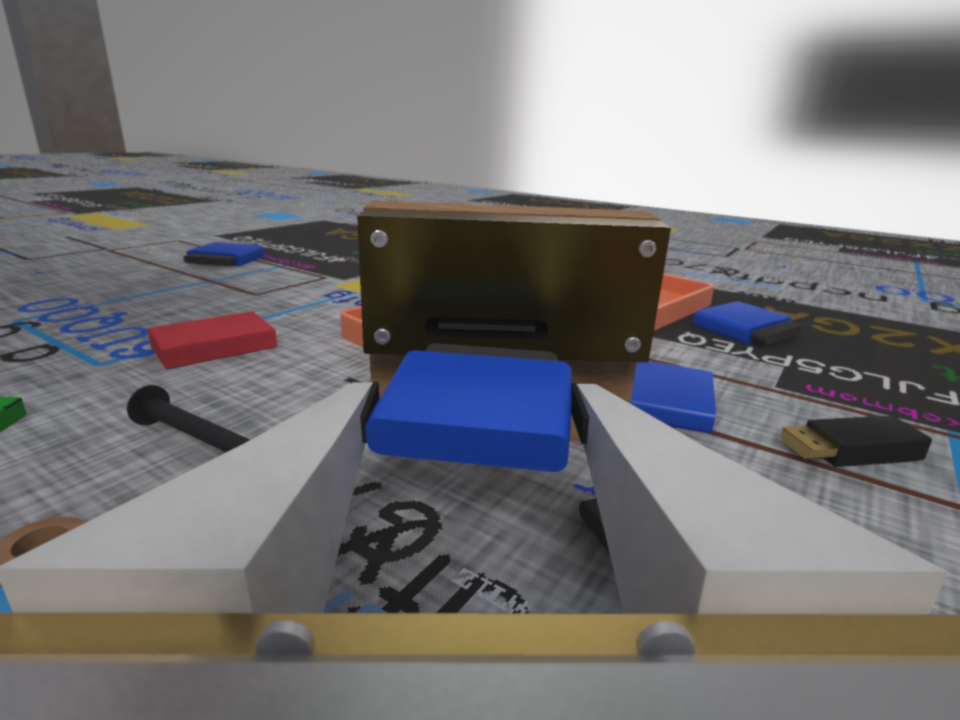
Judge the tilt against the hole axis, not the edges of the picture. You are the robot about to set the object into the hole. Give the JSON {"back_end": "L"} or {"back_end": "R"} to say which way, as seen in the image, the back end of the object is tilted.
{"back_end": "L"}
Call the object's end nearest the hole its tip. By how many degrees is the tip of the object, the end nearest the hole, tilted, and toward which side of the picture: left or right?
9° to the right
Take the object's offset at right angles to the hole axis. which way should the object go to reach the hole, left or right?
left
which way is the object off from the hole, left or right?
right
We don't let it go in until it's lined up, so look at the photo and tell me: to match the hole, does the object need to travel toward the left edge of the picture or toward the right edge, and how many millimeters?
Toward the left edge, 0.6 mm
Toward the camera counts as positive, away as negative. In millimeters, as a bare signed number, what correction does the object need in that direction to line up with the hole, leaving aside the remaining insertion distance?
2.2
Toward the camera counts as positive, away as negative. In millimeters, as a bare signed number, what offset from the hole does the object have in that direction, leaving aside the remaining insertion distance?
-2.2
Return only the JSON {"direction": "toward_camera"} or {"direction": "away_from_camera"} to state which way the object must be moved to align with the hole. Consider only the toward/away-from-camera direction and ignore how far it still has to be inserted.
{"direction": "toward_camera"}
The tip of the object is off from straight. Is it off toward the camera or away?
toward
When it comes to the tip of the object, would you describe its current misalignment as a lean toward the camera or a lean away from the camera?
Toward
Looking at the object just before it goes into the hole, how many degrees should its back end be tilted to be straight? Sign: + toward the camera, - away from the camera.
+4°
